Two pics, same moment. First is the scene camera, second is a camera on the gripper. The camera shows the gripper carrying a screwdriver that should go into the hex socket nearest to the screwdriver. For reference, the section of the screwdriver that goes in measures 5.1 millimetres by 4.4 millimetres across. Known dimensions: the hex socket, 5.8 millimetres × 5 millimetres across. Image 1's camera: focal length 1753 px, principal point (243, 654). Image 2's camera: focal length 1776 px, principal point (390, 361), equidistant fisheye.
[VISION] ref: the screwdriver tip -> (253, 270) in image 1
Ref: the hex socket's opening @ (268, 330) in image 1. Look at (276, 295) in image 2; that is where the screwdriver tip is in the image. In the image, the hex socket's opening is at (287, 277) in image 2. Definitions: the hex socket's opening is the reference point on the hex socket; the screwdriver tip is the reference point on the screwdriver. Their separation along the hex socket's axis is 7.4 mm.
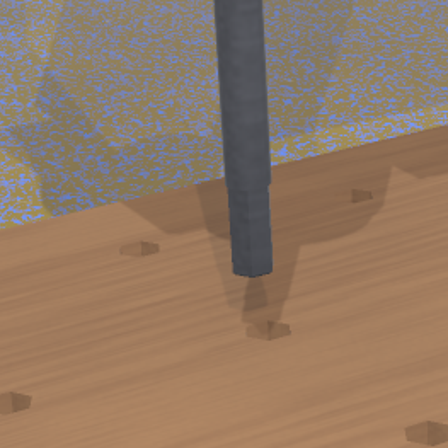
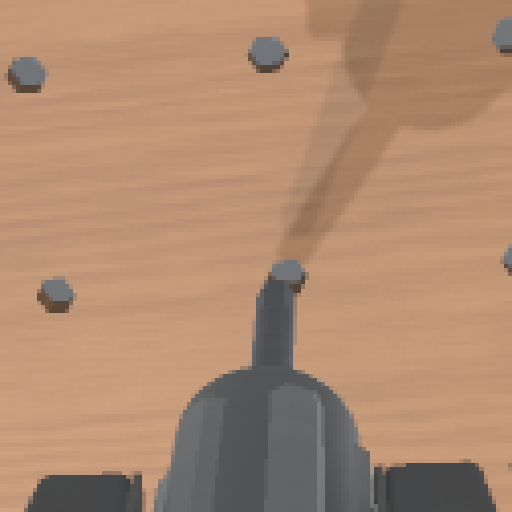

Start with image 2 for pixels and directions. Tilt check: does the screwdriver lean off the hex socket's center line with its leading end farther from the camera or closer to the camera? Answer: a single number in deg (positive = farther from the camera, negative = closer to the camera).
1.3
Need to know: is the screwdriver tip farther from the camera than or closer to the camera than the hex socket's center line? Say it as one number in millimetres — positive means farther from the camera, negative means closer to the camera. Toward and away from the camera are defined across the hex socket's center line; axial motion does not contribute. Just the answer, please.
-0.2
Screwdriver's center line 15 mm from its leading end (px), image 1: (245, 137)
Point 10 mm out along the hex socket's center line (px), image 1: (264, 246)
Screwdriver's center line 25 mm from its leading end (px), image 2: (271, 364)
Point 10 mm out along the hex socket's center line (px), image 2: (286, 303)
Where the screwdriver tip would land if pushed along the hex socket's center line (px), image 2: (276, 276)
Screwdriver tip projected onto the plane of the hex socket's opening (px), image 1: (255, 332)
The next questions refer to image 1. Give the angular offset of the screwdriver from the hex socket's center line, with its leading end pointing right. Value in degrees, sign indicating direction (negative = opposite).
0.7
